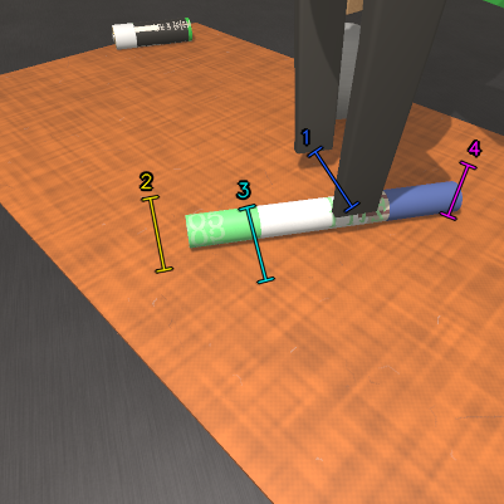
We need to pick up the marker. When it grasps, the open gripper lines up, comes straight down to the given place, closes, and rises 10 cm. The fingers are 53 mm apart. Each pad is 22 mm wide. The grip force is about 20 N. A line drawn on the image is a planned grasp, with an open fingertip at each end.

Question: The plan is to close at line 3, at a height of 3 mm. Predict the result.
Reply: It's held firmly, and lifts cleanly.
